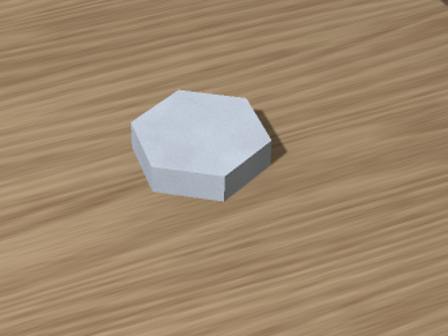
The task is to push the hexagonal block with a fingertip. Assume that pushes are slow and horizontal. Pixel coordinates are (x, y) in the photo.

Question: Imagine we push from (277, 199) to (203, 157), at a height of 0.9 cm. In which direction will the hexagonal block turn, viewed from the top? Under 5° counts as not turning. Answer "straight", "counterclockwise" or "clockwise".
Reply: clockwise
